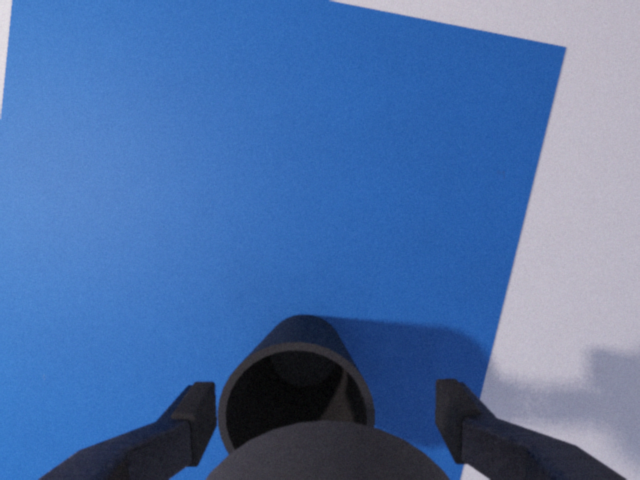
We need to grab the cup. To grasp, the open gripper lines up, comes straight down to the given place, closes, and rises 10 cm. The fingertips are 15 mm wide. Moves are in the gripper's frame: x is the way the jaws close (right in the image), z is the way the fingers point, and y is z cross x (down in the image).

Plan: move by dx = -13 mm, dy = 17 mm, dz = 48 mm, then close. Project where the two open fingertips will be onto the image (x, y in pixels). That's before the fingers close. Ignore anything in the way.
(218, 385) and (379, 383)

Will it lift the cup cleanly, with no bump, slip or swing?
Yes
